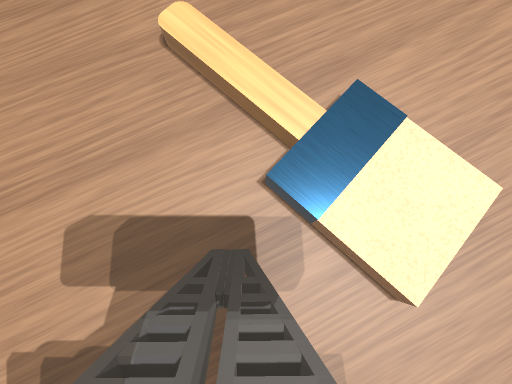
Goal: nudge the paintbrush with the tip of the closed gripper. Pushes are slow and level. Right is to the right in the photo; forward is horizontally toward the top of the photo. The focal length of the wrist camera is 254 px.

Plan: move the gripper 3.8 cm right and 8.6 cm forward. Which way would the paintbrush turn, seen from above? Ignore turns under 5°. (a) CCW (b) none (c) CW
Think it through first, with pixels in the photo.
The push goes from [230, 255] to [317, 62].
In the photo, it goes mostly up.
The center of mass is at [326, 144].
The push's line passes left of the center of mass.
Pushing up, left of the center of mass, turns it clockwise.
Answer: c

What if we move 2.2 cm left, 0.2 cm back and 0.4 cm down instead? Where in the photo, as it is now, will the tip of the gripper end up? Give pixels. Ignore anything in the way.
[175, 260]

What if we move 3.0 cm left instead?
[150, 255]

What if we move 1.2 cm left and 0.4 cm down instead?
[202, 255]

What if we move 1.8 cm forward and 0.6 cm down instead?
[232, 211]
